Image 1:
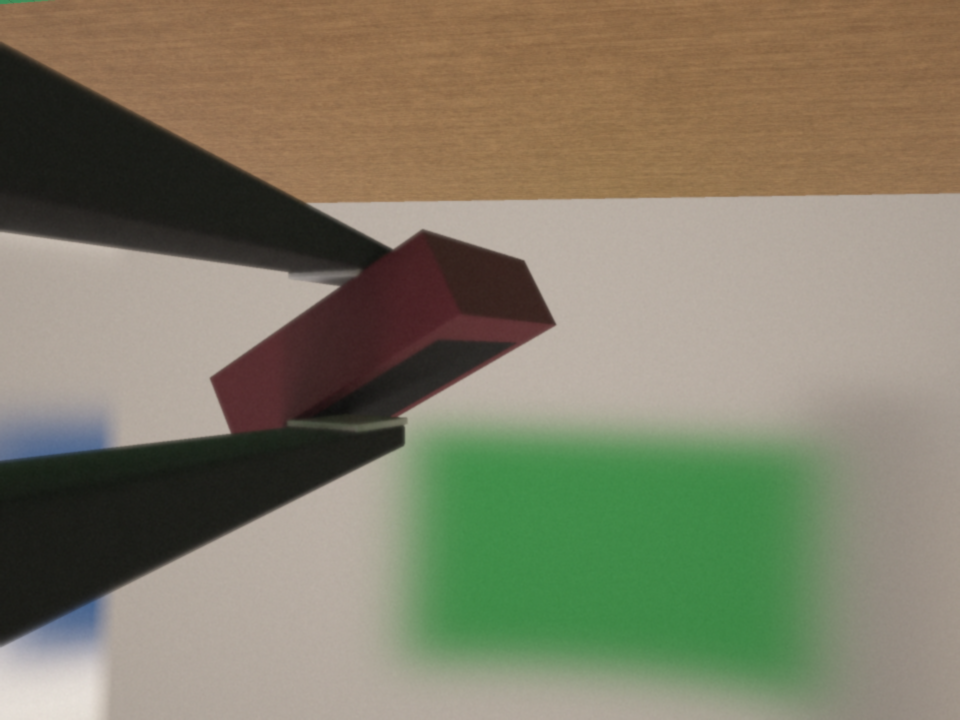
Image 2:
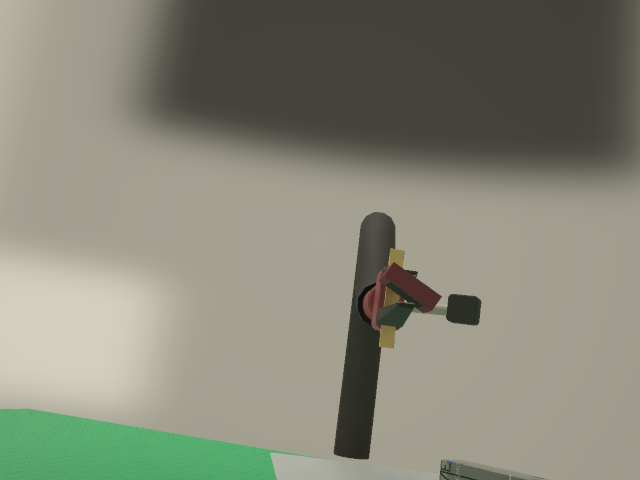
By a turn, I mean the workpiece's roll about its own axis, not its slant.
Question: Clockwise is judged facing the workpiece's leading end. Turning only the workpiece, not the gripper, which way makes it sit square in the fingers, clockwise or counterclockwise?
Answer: counterclockwise
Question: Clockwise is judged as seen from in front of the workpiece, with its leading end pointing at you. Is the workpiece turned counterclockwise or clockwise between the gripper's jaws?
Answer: clockwise
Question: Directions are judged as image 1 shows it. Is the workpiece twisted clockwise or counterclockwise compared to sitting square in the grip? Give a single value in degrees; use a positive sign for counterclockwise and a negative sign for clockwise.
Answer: +28
